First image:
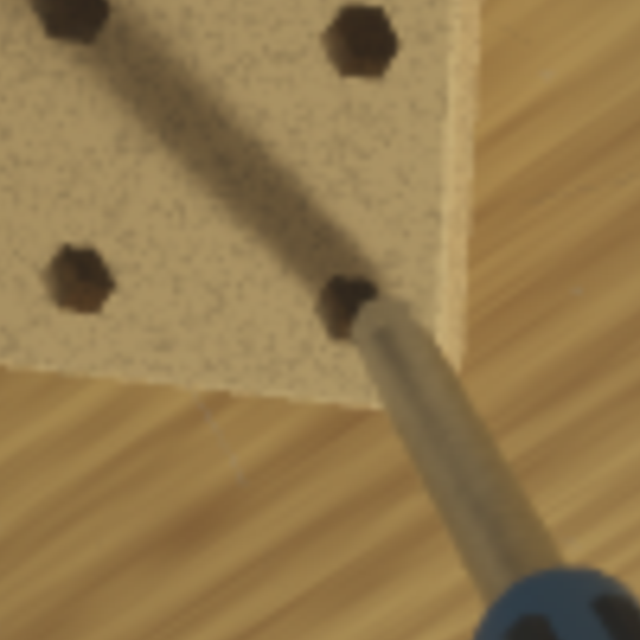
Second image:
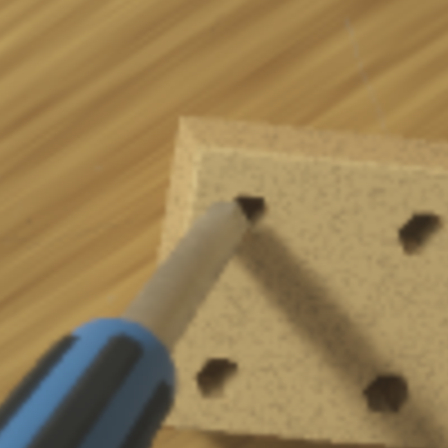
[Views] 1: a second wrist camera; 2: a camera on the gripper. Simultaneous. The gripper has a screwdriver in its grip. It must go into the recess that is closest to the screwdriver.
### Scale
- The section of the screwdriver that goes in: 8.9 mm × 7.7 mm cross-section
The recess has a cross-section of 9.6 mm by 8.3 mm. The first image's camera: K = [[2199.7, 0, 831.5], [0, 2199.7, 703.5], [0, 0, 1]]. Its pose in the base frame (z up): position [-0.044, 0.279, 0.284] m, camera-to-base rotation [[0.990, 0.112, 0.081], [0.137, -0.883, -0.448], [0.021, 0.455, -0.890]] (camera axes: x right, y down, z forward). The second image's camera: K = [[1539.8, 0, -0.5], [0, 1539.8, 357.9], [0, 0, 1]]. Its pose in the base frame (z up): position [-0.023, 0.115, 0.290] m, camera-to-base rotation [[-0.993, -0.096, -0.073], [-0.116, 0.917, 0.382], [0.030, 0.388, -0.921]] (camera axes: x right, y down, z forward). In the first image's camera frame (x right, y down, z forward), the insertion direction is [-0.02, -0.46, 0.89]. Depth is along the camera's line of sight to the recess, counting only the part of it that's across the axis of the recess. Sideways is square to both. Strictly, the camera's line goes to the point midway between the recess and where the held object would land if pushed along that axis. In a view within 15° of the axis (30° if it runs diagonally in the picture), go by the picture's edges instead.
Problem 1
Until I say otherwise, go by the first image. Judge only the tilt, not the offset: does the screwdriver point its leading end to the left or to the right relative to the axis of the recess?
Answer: Left

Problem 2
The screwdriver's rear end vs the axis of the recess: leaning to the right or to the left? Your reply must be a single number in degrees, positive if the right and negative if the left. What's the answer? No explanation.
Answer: 18.1

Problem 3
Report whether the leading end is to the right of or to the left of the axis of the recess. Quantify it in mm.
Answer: Right, 4.4 mm

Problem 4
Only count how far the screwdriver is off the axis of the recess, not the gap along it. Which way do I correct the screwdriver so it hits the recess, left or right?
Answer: left

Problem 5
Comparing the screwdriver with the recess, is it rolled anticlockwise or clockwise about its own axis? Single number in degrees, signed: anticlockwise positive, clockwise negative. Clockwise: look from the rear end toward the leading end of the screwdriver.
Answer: 6.3
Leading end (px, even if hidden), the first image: (385, 327)
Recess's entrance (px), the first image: (351, 311)
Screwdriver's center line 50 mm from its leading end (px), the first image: (477, 495)
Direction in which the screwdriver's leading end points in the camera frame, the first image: [-0.35, -0.48, 0.81]
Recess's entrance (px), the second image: (247, 218)
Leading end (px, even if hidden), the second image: (225, 222)
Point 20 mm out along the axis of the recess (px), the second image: (268, 253)
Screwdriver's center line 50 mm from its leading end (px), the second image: (168, 302)
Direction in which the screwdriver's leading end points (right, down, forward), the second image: [0.30, -0.32, 0.90]
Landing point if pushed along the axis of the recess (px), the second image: (221, 214)
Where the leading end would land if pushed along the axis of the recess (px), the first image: (391, 316)

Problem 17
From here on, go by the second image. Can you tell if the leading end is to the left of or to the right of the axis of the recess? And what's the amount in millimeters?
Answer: Left, 3.8 mm

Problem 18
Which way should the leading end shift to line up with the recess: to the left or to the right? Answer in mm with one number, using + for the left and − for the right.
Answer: -3.8
